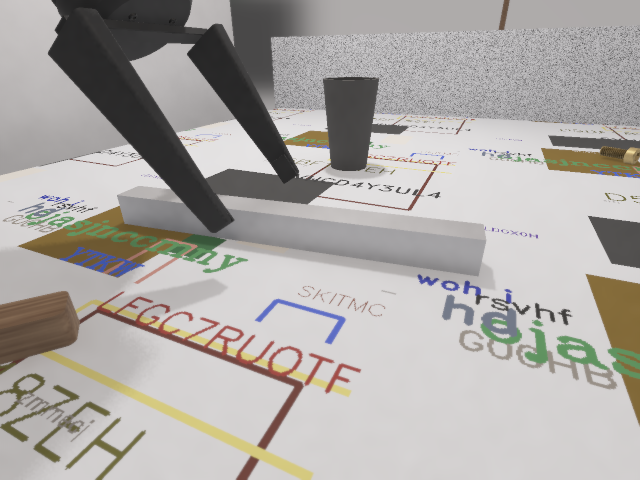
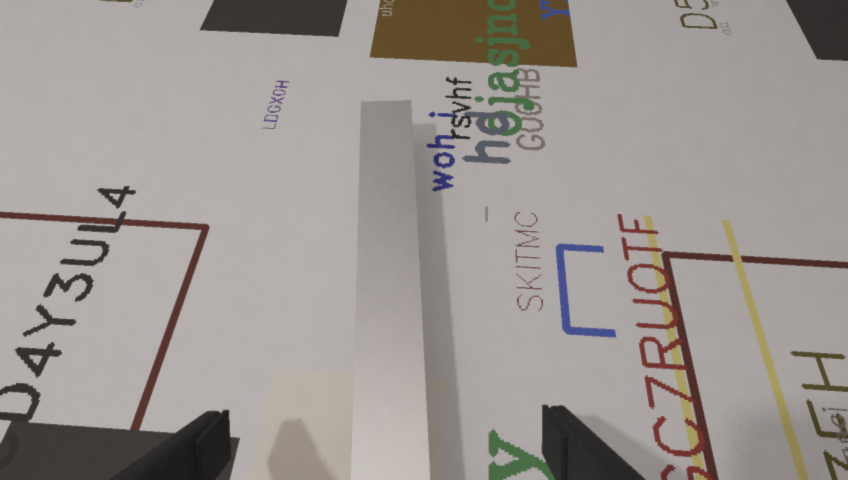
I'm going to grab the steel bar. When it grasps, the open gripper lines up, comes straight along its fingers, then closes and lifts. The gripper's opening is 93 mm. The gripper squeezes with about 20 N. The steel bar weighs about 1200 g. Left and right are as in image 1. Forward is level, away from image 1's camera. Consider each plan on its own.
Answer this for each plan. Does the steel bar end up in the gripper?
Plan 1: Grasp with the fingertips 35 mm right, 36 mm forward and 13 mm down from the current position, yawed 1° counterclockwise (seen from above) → No.
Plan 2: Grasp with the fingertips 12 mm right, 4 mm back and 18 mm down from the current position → Yes.
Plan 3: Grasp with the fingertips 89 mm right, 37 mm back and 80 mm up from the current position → No.
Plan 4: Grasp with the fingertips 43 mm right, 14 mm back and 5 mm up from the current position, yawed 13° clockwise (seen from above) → No.
